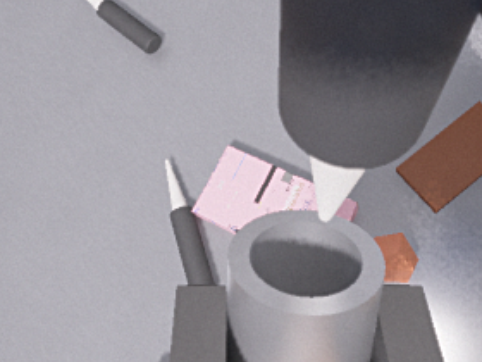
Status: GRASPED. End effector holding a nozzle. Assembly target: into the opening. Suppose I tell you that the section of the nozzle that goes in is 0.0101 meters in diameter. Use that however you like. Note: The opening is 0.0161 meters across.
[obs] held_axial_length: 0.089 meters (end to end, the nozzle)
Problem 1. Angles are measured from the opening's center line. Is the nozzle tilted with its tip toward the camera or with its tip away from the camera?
It's tilted 34° with its tip away from the camera.
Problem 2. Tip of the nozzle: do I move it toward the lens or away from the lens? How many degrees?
Toward the lens, 34°
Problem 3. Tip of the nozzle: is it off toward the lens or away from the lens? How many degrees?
Away from the lens, 34°
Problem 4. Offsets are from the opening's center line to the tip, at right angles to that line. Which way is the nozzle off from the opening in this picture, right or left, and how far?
Right, 2 mm
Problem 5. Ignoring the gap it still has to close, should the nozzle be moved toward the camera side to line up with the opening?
Yes
